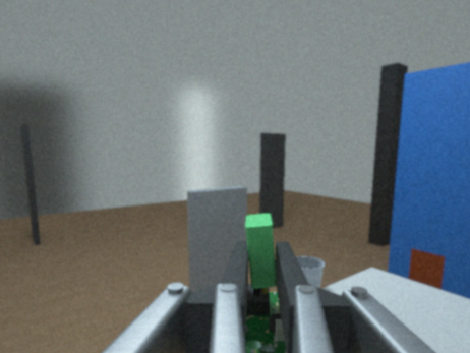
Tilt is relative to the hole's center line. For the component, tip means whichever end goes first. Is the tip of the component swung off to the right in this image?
Yes.

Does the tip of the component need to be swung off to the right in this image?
No.

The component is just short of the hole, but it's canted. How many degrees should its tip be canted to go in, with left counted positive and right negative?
+6°

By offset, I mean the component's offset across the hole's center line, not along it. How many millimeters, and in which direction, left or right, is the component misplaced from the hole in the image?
4 mm, right

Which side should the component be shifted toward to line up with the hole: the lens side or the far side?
the lens side
